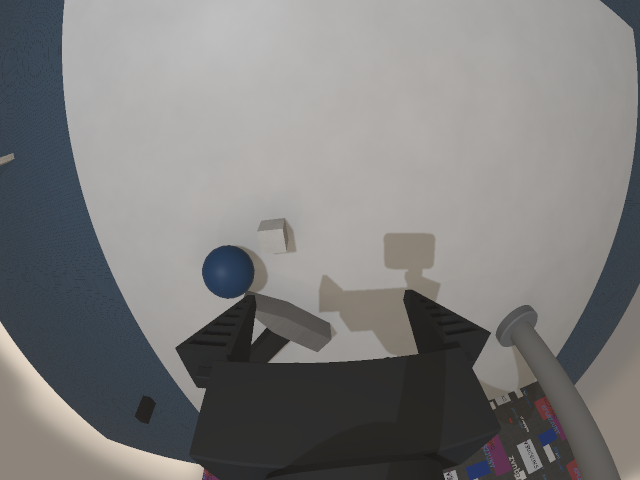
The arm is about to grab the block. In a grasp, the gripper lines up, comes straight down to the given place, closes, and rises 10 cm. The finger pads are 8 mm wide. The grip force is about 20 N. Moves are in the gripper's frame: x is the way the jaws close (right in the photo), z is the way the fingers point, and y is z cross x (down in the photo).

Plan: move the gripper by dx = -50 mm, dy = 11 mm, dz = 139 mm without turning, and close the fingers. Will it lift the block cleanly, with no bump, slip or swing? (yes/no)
yes

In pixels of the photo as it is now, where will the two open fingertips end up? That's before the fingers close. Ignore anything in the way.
[233, 223] and [313, 220]

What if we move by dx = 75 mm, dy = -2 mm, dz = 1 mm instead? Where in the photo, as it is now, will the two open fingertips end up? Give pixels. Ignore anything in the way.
[386, 292] and [503, 281]

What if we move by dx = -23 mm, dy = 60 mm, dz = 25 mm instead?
[243, 338] and [353, 336]

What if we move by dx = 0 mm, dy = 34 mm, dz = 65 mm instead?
[273, 282] and [375, 279]

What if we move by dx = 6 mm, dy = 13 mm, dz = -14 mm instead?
[265, 334] and [415, 326]
